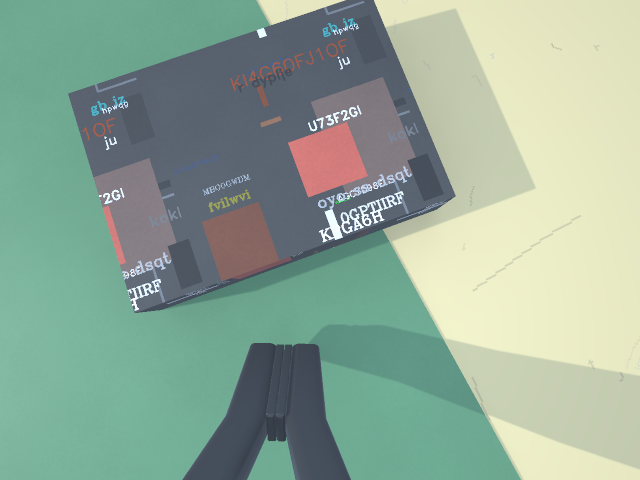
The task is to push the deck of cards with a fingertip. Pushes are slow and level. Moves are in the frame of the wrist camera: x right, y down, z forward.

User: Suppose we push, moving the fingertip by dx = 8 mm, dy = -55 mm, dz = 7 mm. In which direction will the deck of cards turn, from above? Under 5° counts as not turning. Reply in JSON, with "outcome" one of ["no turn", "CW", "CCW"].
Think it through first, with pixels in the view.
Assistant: The push goes from (284, 356) to (312, 173).
In the view, it goes mostly up.
The center of mass is at (263, 155).
The push's line passes right of the center of mass.
Pushing up, right of the center of mass, turns it counterclockwise.
Answer: {"outcome": "CCW"}

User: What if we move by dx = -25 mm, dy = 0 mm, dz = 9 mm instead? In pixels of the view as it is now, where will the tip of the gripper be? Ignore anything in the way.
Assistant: (207, 348)

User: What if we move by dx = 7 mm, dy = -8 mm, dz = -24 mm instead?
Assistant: (307, 353)
